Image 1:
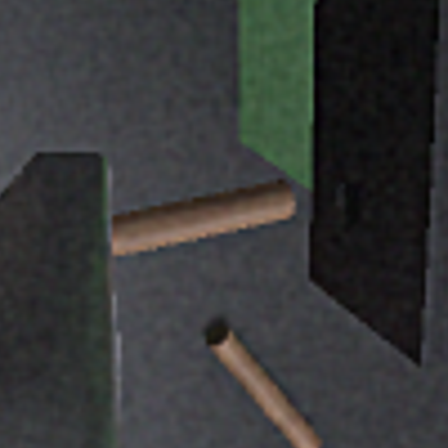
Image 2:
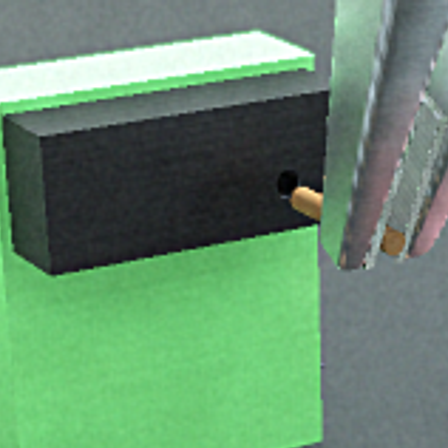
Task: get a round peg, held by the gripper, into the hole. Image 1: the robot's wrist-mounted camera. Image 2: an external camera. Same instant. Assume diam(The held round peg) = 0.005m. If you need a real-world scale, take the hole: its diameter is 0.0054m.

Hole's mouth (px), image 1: (349, 203)
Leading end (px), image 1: (285, 198)
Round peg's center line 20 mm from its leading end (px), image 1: (141, 229)
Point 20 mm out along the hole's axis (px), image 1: (212, 230)
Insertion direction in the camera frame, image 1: [0.91, -0.13, 0.40]
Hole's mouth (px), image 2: (288, 183)
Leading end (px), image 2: (301, 199)
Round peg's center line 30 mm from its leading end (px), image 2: (379, 236)
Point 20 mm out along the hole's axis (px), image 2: (336, 207)
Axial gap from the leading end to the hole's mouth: 9.3 mm
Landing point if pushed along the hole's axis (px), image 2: (279, 188)
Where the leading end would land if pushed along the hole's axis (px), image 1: (348, 186)
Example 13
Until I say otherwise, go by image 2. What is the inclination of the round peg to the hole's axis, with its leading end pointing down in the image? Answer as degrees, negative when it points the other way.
1
